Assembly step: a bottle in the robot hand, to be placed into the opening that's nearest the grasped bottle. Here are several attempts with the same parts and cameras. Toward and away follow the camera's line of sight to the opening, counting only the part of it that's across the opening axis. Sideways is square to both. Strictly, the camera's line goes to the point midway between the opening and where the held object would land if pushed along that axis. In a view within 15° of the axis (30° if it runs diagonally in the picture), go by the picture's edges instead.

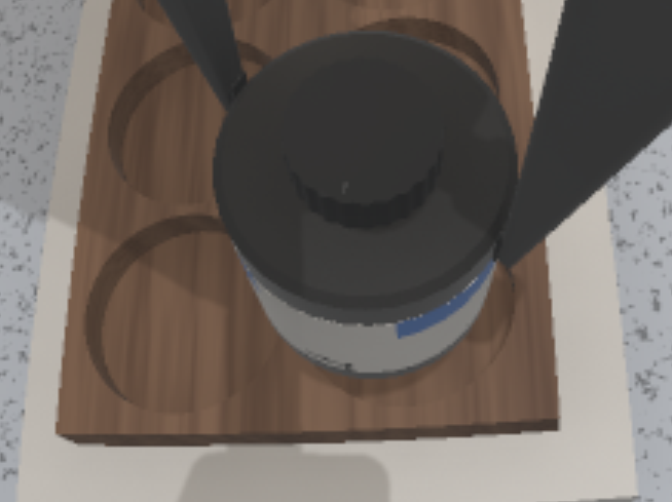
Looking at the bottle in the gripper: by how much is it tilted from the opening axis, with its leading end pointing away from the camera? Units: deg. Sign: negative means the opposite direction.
6.1

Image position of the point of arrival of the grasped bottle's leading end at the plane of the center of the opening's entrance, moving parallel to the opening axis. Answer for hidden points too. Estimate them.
(388, 302)

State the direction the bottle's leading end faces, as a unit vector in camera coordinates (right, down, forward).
[0.00, 0.41, 0.91]

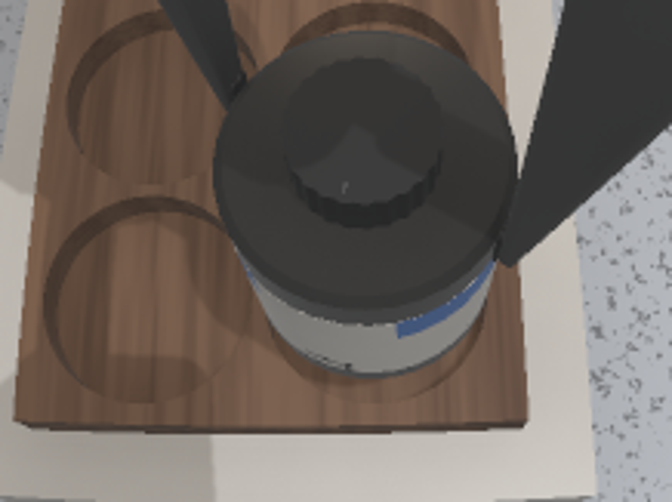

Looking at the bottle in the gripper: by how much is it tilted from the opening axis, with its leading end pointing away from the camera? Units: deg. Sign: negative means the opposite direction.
0.0

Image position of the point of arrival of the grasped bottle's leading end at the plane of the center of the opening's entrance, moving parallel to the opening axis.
(375, 294)

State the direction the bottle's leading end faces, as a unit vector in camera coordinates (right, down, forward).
[0.00, 0.41, 0.91]

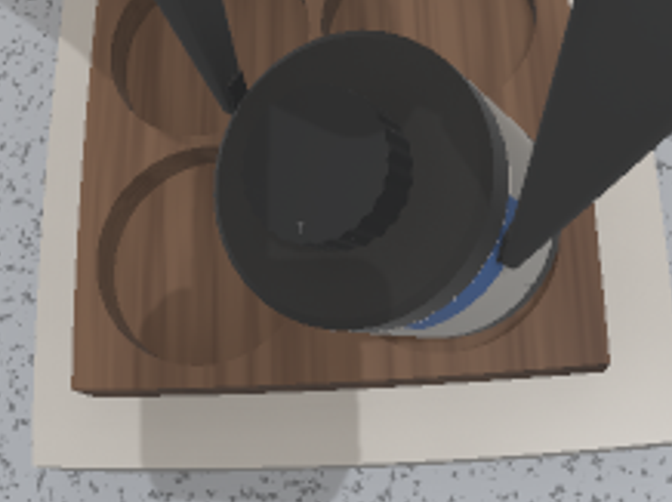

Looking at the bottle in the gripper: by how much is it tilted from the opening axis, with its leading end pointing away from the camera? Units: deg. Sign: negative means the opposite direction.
4.8

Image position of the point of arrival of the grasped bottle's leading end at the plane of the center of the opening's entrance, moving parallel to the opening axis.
(451, 229)

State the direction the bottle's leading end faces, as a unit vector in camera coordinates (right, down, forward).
[0.35, 0.19, 0.92]

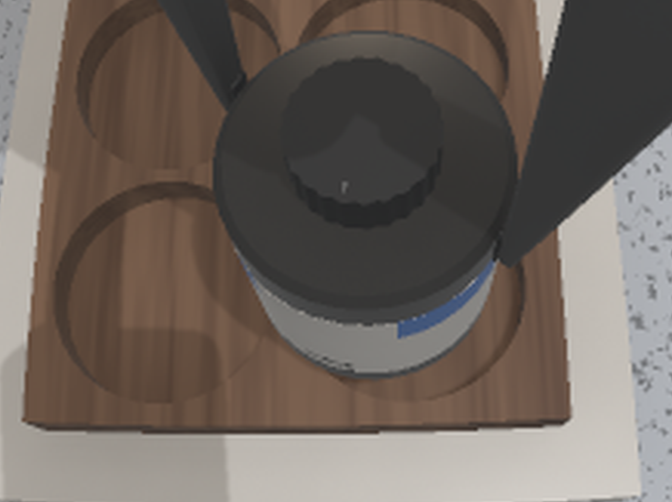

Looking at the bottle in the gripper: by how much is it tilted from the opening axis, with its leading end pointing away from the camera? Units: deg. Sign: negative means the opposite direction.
-1.2

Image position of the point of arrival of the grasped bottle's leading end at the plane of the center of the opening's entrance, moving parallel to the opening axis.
(375, 276)

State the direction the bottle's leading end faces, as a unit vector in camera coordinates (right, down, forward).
[0.01, 0.41, 0.91]

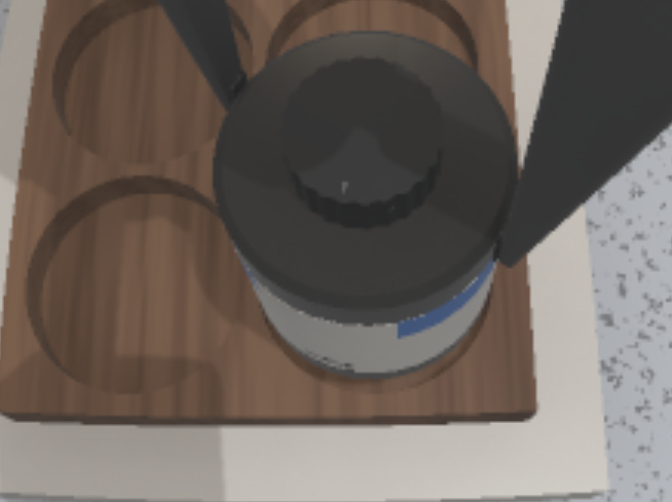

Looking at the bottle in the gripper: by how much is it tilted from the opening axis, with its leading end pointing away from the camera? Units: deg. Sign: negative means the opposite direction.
-0.1

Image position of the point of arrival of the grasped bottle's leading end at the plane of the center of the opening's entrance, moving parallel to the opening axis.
(374, 278)

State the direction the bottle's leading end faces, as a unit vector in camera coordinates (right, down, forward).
[0.00, 0.41, 0.91]

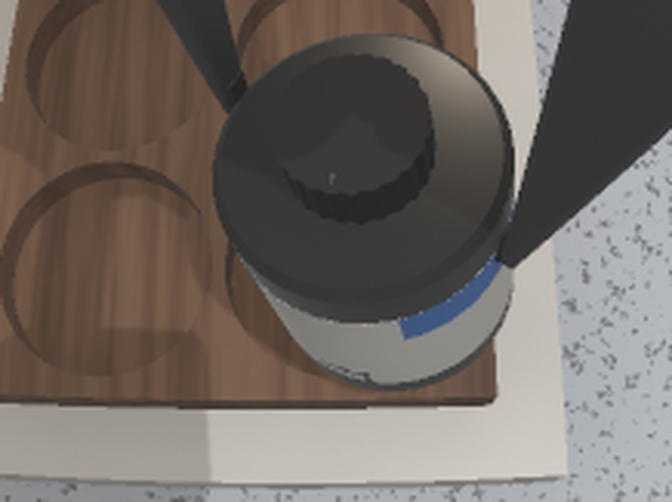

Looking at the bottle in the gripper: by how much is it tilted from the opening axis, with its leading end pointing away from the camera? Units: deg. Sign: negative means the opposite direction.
-5.5

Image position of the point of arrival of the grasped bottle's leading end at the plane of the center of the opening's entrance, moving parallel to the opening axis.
(395, 294)

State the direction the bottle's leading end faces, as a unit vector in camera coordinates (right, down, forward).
[0.10, 0.46, 0.88]

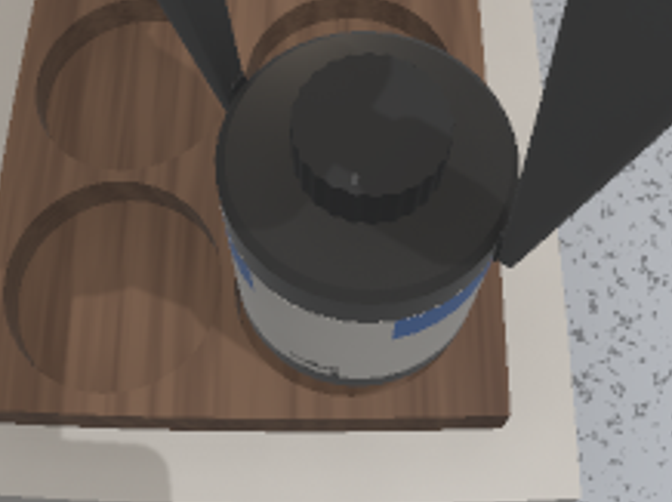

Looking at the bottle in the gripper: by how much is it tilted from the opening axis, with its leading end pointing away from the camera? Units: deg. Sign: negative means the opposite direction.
1.3

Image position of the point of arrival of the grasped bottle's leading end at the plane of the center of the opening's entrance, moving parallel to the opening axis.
(356, 293)

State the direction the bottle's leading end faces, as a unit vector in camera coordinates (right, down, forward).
[-0.08, 0.45, 0.89]

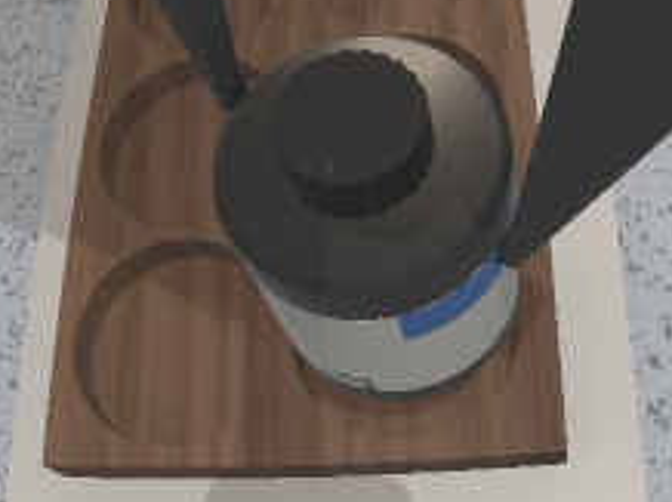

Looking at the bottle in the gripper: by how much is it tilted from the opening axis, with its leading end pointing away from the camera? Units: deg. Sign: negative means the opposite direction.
-1.2

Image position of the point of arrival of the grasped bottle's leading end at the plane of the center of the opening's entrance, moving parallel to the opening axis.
(410, 316)

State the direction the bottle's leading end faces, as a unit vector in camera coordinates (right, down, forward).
[0.12, 0.51, 0.85]
